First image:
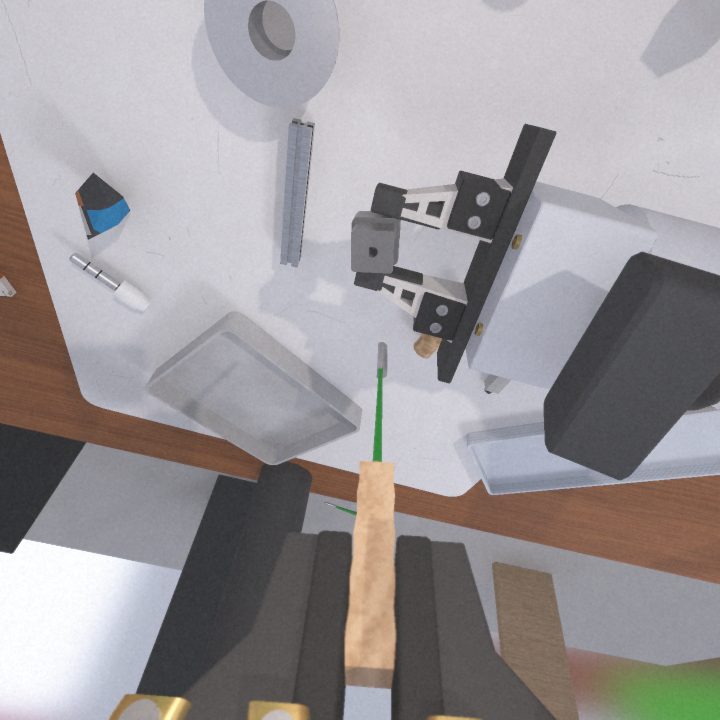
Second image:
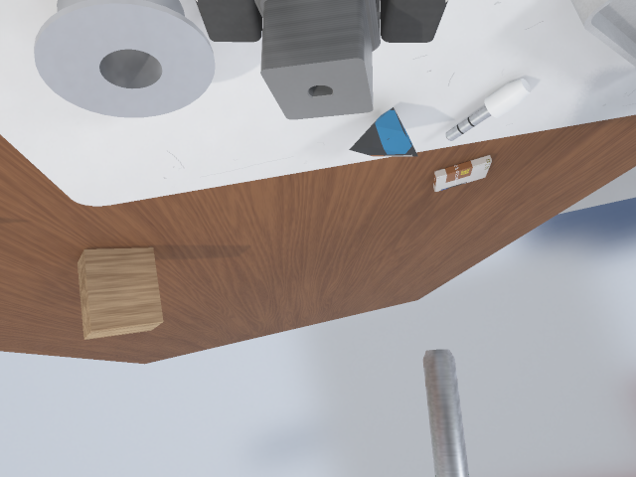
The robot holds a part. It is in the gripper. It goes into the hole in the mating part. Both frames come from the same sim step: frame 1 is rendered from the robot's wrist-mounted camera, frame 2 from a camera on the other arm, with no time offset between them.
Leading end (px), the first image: x=381, y=345
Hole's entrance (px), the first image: x=372, y=252
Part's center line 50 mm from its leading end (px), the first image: x=376, y=481
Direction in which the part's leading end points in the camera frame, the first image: [0.06, -0.58, 0.81]
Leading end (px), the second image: x=437, y=349
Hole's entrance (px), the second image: x=320, y=92
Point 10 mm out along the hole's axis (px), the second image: x=320, y=151
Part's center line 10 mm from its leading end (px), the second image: x=448, y=443
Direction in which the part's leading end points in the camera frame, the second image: [-0.04, -0.96, 0.29]
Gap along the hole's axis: 39.4 mm
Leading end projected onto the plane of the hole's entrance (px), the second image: x=423, y=54
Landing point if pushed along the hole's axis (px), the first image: x=388, y=294

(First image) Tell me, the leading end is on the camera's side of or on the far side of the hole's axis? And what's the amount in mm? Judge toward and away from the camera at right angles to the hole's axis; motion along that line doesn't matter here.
Far side, 14.5 mm

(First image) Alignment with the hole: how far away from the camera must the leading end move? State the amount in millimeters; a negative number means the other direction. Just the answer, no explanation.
-14.5

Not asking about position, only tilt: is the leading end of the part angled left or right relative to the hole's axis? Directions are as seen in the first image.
Left

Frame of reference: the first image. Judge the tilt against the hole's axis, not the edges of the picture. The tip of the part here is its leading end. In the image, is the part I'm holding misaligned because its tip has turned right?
No

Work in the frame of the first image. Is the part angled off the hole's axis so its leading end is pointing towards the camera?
Yes

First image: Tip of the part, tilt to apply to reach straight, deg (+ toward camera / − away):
-3°
